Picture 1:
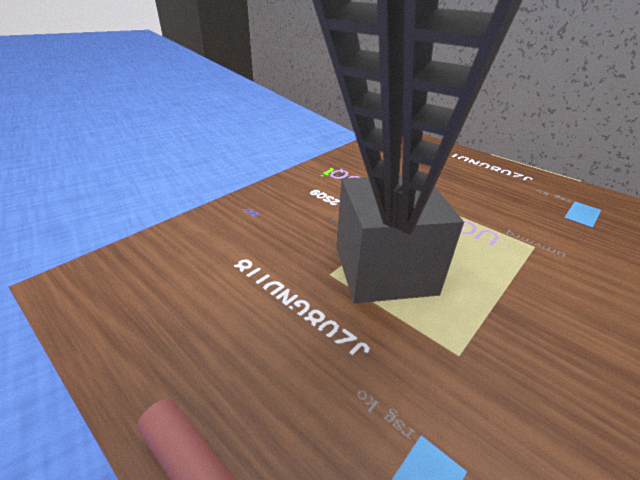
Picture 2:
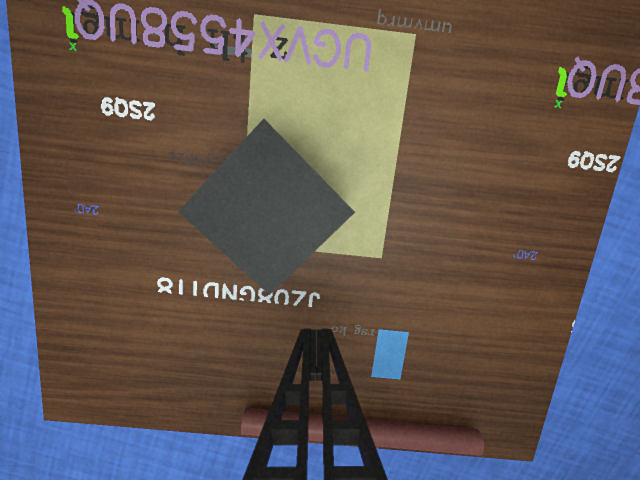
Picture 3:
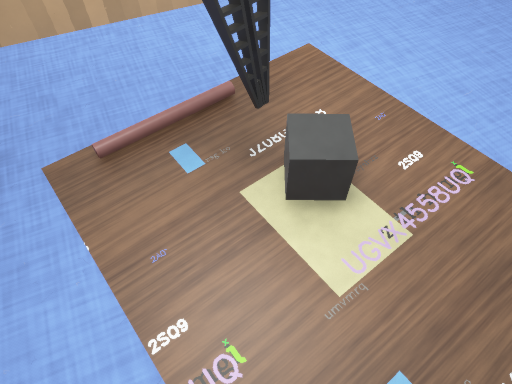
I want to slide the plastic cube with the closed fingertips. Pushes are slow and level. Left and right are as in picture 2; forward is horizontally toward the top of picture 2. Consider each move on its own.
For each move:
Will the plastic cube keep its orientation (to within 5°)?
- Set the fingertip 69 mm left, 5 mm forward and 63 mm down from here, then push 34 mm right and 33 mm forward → Yes
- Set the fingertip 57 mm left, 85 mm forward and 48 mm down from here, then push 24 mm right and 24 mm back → Yes
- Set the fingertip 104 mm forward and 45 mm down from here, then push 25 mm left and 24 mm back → No
